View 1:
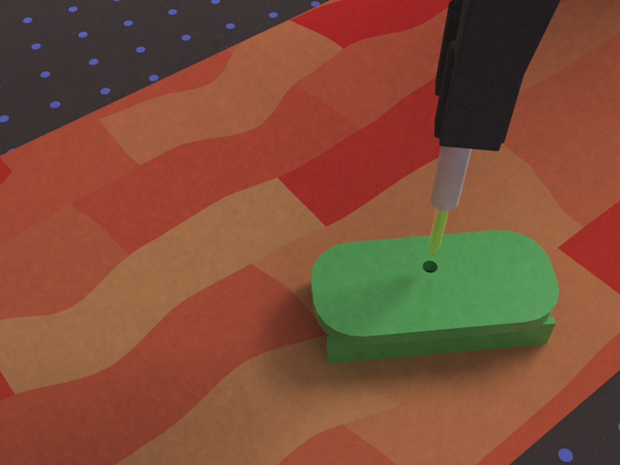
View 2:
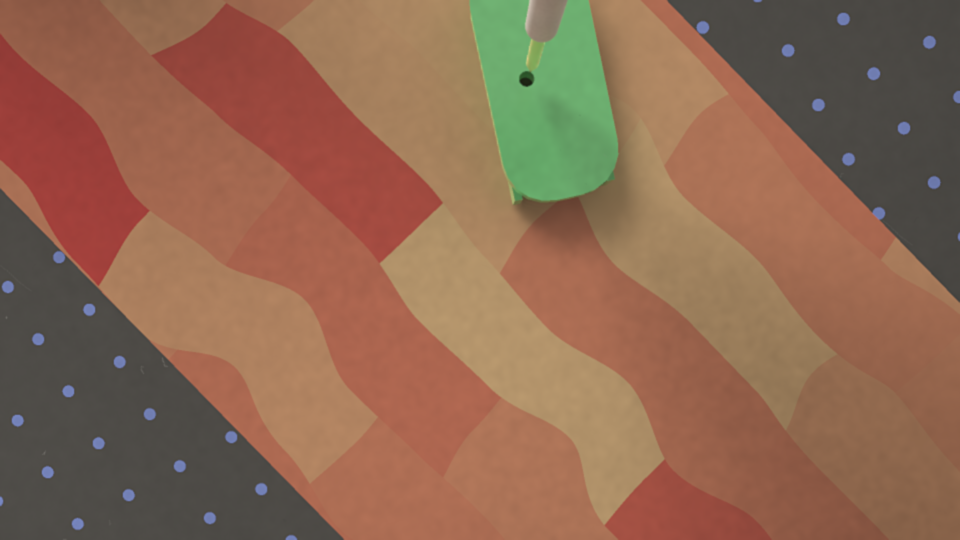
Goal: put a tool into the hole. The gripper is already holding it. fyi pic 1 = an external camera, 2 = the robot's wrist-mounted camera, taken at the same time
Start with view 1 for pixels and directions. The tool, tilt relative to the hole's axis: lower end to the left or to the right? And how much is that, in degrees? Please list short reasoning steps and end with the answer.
Lower end at [432, 255]
50 mm back along its center line: [453, 162]
If it were straight, that would be at [449, 160]
The difference has a component of 3.7 px to the right
At about 3.19 px/mm, that's 3.7 / 3.19 = 1.2 mm
Its top leans asin(1.2 / 50) = 1° that way, so its lower end points to the left
So: left, 1 deg
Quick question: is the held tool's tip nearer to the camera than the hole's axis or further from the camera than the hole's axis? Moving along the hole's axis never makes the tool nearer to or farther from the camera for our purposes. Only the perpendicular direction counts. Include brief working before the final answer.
View 1: lower end at [432, 255], hole at [430, 266]
View 2: lower end at [530, 71], hole at [526, 78]
Let g be the gap along the axis, d the offset away from view 1's camera, and s the offset to the right in view 1
s ≈ 0.0 mm
In view 1 it looks 4.0 mm out along the axis: 0.61 g + 0.8 d = 4.0
In view 2 it looks 0.7 mm across the axis (right is positive): -1.0 d - 0.09 s = 0.7
Solving: g = 7.5 mm, d = -0.7 mm
So: nearer
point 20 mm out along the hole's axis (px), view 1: [436, 233]
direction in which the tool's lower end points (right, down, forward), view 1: [-0.01, 0.62, 0.79]
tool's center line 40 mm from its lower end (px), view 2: [546, 9]
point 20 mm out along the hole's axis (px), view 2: [531, 55]
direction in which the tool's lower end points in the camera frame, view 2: [0.00, 0.00, 1.00]
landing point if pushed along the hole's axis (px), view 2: [528, 79]
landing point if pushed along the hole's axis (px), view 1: [429, 268]
